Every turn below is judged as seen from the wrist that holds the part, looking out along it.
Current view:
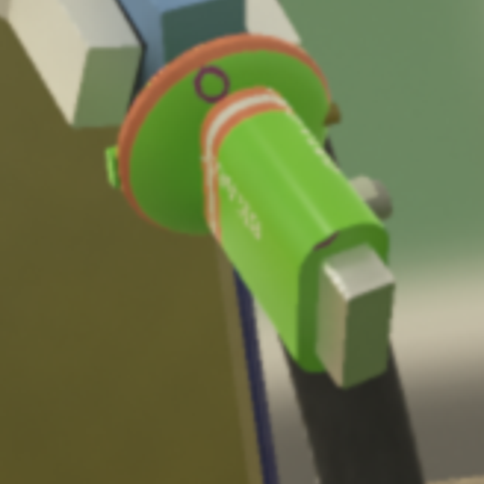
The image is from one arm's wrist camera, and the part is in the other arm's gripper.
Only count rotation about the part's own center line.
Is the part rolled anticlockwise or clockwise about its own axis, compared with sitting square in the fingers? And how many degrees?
Clockwise, 15.5°

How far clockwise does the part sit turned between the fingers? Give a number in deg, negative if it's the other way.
15.5
